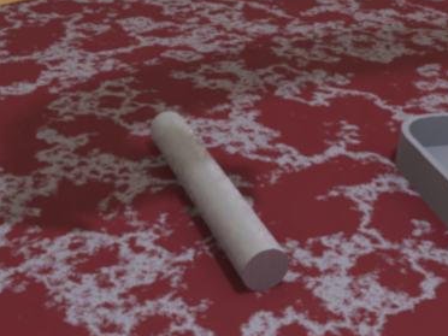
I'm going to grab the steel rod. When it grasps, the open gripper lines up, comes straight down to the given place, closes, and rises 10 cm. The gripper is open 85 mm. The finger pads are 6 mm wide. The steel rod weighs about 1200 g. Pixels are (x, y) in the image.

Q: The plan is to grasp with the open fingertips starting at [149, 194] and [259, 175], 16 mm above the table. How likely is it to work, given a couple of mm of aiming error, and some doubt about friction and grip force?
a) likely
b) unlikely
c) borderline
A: c
